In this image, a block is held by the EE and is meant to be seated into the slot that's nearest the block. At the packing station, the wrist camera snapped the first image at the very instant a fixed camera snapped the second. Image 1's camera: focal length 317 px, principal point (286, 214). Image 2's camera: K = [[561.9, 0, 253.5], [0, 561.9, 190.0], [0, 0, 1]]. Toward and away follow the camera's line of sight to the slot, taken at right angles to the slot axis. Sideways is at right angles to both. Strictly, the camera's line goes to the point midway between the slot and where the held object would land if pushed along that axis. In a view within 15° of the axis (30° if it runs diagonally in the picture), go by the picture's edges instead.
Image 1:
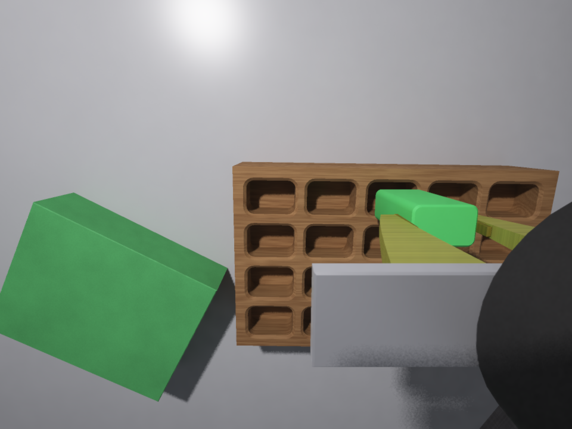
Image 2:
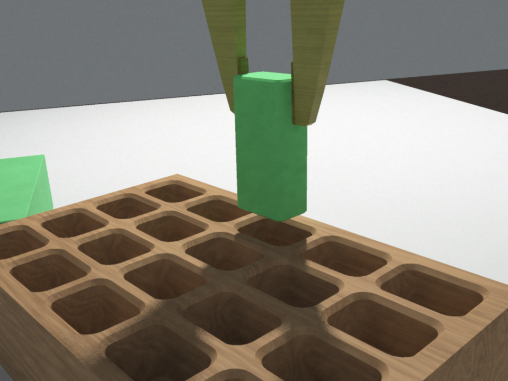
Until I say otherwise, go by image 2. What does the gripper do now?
It's lined up and straight, so slide it straight in.
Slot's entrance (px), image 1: (392, 199)
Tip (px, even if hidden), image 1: (398, 204)
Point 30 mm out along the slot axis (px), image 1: (409, 208)
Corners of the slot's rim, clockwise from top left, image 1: (369, 182), (419, 182), (415, 216), (366, 216)
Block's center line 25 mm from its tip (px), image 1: (413, 211)
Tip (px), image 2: (271, 209)
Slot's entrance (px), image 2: (274, 228)
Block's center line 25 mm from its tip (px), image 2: (271, 158)
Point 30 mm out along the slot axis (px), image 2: (272, 168)
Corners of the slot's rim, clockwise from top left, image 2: (232, 226), (267, 213), (317, 230), (282, 246)
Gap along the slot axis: 10.2 mm
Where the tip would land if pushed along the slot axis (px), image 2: (272, 229)
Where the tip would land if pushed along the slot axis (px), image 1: (392, 201)
